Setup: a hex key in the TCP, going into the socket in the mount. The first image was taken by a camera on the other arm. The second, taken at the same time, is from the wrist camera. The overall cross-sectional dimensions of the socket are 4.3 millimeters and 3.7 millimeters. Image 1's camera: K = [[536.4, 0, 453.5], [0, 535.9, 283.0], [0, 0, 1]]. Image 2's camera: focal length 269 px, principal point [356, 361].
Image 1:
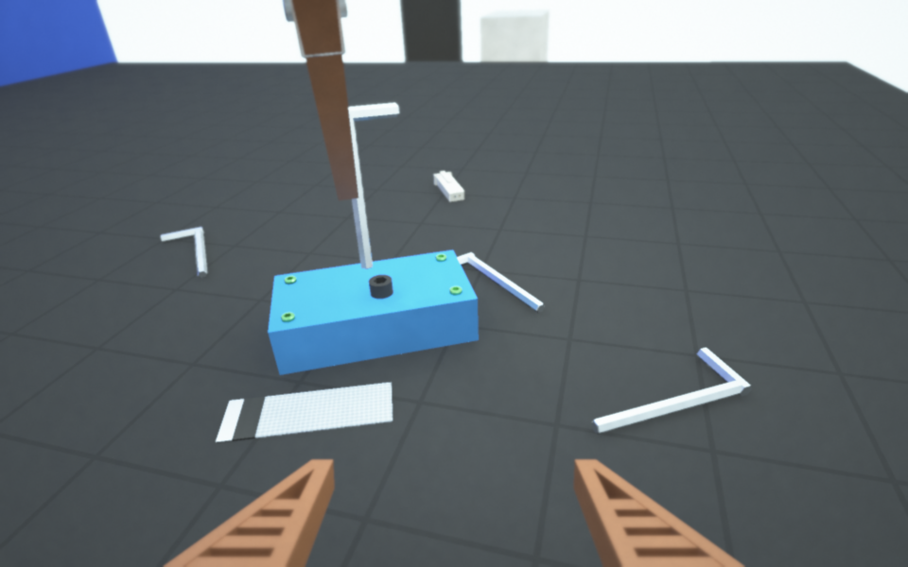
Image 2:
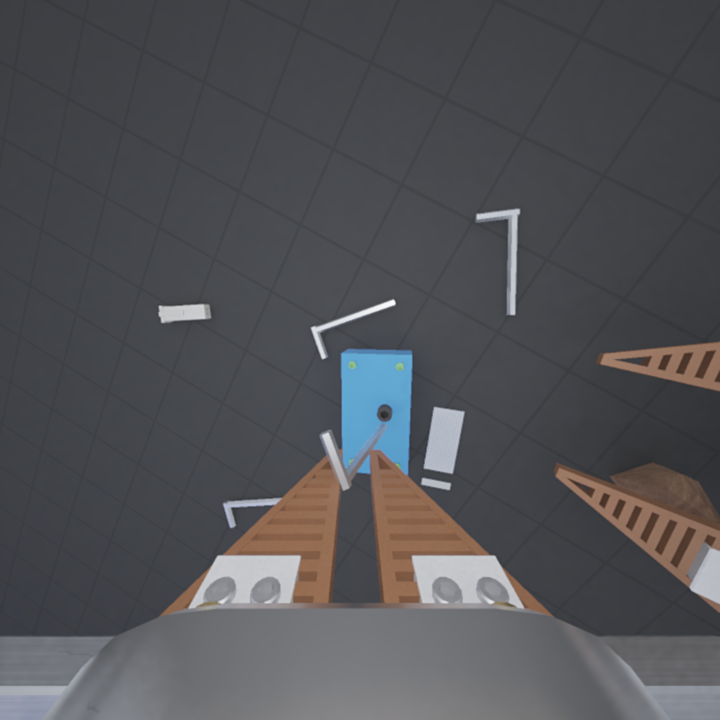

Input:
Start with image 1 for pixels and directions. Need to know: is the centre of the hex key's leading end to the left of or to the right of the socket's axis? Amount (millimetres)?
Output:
Left, 3.4 mm
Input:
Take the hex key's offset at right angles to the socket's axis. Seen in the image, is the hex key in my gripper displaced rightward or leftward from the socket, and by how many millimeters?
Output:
Leftward, 3.4 mm
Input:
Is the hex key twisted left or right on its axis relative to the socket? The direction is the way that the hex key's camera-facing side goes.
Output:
Right
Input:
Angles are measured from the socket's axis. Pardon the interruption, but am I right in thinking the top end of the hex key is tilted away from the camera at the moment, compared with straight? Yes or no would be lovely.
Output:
Yes
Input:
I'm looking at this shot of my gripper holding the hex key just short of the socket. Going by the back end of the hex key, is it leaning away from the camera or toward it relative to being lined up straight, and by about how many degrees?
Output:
Away from the camera, 11°
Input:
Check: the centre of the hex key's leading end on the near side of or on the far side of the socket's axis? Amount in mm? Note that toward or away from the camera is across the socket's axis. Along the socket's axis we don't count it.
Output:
Near side, 0.2 mm
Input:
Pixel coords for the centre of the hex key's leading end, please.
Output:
[367, 267]
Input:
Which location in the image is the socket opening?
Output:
[380, 280]
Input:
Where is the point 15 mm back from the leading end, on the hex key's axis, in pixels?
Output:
[360, 219]
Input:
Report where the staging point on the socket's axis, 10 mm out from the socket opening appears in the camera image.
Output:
[376, 251]
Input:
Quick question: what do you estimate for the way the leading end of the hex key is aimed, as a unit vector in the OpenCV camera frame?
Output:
[0.07, 0.94, 0.34]
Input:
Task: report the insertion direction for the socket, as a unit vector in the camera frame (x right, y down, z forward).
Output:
[0.04, 0.86, 0.52]
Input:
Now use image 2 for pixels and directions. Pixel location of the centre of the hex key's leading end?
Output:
[383, 426]
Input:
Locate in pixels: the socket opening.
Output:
[384, 414]
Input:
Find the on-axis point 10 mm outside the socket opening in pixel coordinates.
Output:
[382, 423]
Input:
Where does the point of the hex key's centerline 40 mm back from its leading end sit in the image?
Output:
[349, 472]
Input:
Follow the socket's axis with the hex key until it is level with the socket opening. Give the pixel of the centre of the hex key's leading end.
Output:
[384, 421]
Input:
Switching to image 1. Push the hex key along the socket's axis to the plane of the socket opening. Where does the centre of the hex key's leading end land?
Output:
[369, 282]
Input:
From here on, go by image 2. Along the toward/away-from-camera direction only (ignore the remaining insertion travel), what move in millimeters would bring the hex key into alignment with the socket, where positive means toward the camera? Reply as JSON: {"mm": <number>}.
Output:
{"mm": 3.4}
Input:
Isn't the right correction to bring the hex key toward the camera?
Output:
Yes
